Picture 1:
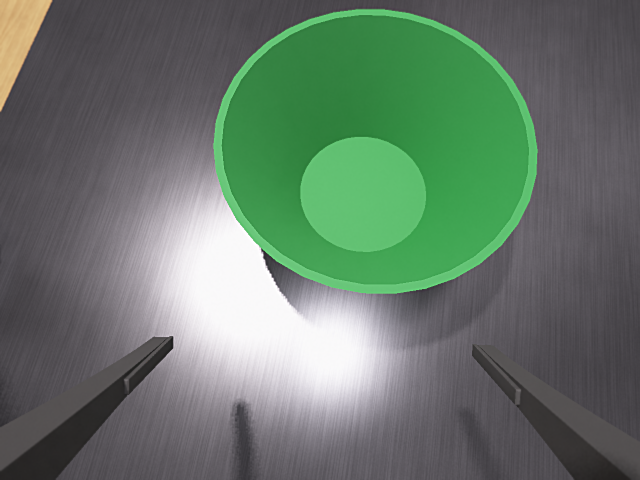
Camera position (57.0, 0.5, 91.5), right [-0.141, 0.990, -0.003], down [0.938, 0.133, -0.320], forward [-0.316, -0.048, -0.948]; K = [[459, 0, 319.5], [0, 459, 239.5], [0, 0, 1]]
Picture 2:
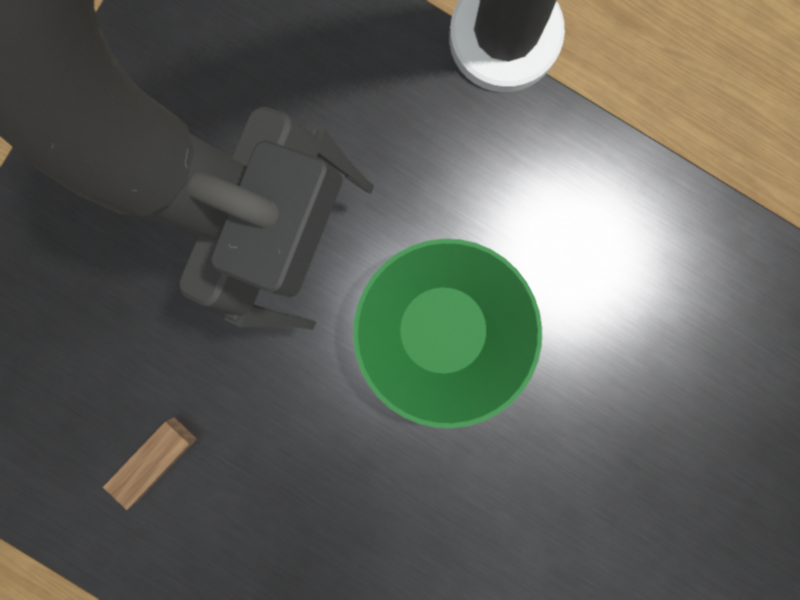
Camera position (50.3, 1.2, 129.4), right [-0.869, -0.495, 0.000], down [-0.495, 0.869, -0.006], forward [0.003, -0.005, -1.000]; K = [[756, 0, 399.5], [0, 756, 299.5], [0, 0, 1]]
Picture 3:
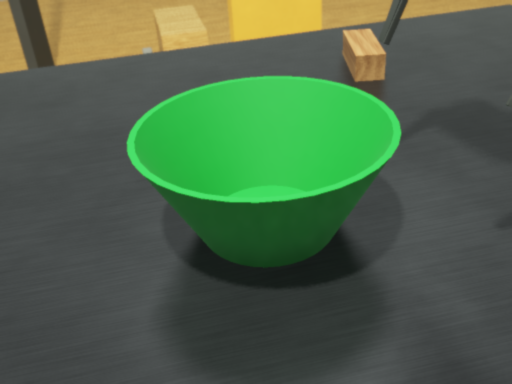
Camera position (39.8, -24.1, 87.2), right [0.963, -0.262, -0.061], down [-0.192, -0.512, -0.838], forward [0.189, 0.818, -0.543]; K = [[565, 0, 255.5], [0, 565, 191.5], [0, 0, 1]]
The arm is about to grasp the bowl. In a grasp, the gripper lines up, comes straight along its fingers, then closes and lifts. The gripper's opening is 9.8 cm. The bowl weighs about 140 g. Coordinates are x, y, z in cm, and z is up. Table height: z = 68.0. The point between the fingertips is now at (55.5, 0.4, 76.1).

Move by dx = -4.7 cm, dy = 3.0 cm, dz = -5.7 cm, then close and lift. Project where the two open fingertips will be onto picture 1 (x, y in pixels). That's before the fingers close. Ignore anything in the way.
(295, 263) and (501, 268)

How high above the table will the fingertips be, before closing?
2.3 cm

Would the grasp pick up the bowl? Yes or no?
No

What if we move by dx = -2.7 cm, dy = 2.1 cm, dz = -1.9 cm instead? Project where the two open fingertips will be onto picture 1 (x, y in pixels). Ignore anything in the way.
(257, 285) and (513, 291)
